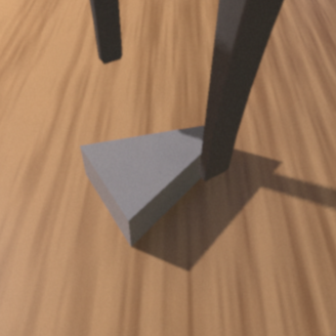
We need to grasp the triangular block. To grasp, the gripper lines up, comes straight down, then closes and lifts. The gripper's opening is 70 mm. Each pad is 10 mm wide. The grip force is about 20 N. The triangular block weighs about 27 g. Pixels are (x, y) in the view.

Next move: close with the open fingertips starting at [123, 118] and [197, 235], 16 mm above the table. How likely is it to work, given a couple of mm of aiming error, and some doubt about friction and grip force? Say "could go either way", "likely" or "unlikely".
could go either way
